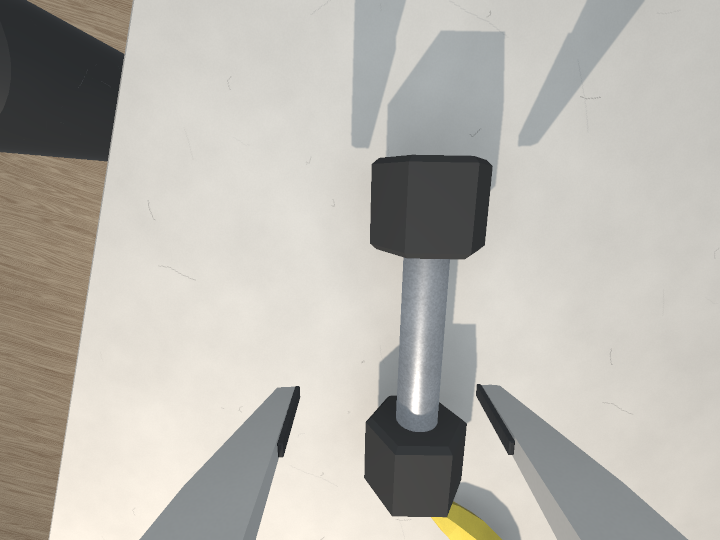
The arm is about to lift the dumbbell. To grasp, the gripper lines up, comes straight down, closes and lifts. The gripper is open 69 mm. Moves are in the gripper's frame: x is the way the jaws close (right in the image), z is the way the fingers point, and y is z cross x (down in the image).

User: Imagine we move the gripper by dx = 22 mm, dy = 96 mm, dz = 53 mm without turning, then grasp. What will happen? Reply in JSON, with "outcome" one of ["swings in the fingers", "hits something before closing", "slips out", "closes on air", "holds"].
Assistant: {"outcome": "slips out"}
